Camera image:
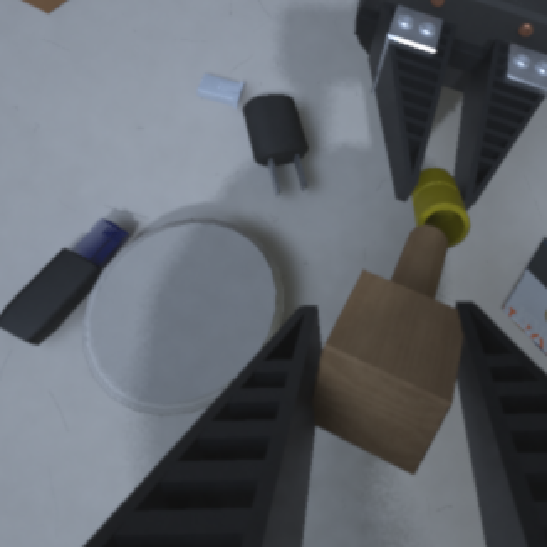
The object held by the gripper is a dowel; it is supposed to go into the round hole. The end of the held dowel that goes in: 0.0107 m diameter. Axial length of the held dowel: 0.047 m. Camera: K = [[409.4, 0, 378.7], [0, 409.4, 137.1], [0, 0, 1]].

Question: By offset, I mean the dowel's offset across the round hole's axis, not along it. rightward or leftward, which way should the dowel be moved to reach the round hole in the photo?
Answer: rightward
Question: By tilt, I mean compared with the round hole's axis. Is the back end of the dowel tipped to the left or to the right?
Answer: left
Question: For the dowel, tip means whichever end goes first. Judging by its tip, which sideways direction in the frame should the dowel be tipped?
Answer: Left
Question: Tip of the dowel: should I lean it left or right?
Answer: Left.
